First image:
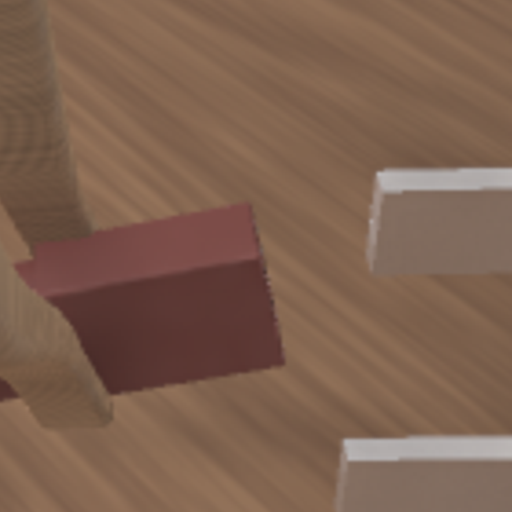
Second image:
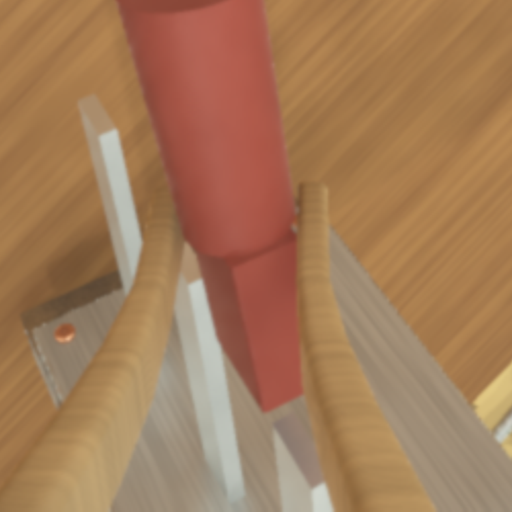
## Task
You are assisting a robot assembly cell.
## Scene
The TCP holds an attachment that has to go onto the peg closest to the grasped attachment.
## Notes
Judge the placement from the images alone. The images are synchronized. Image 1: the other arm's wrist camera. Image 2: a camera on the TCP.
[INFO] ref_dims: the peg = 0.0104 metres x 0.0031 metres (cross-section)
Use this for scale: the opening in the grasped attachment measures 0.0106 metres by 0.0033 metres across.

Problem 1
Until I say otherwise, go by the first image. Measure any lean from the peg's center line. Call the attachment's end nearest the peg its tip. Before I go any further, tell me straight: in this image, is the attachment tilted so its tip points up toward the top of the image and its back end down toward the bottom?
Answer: Yes

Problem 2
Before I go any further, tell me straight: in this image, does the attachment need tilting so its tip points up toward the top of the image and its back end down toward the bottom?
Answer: No

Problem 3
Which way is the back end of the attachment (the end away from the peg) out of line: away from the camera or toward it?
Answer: Away from the camera

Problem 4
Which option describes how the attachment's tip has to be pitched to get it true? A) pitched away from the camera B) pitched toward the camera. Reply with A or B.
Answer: A

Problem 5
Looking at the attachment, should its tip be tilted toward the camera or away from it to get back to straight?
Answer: away

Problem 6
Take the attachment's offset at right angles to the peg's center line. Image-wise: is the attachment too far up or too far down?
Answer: Too far down

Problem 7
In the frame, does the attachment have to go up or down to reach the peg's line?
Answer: It has to go up in the frame.

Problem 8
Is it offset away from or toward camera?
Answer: Away

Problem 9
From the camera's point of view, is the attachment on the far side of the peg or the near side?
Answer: The far side

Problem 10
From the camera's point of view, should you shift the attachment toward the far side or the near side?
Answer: The near side
